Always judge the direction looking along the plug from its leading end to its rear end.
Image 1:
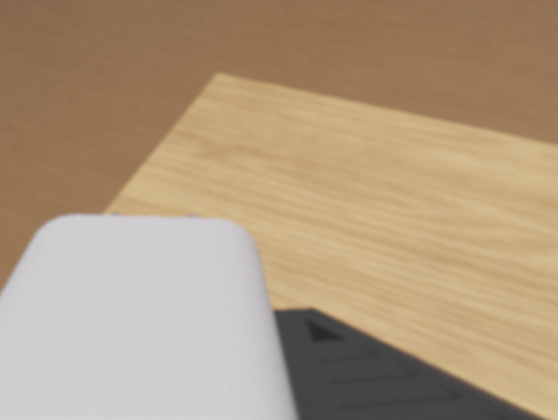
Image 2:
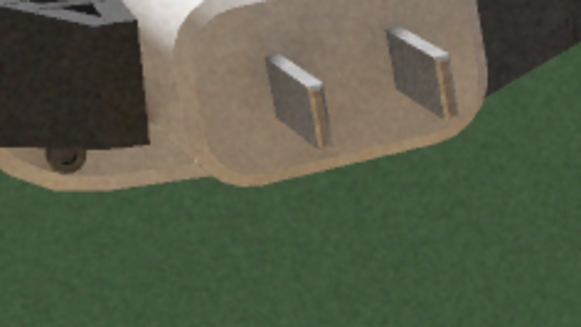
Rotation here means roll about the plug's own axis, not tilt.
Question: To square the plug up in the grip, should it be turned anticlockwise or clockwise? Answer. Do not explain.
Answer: Clockwise
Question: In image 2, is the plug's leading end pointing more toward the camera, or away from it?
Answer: Toward
